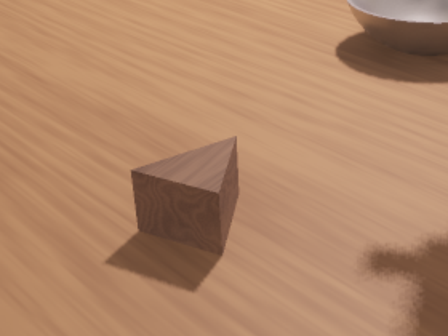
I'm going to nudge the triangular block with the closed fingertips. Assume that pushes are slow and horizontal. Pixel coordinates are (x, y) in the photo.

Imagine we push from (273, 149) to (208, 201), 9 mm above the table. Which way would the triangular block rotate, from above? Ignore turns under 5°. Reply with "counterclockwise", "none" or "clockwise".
none
